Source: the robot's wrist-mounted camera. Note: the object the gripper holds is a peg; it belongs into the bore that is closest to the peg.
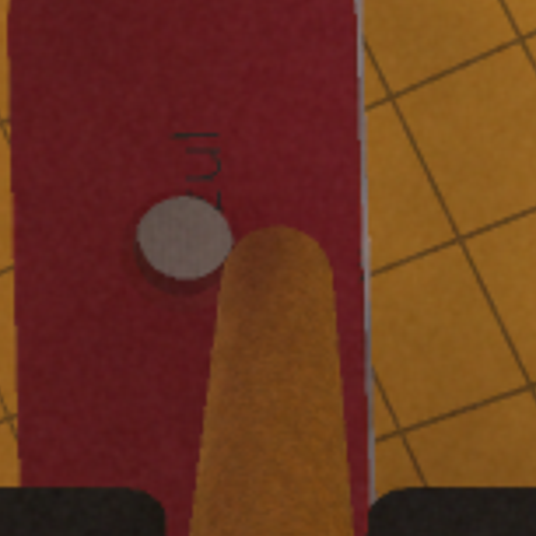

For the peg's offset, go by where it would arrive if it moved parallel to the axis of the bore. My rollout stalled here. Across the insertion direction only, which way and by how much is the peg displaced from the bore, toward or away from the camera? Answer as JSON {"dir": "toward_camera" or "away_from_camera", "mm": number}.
{"dir": "toward_camera", "mm": 4}
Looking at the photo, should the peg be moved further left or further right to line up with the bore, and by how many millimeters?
Further left, 8 mm
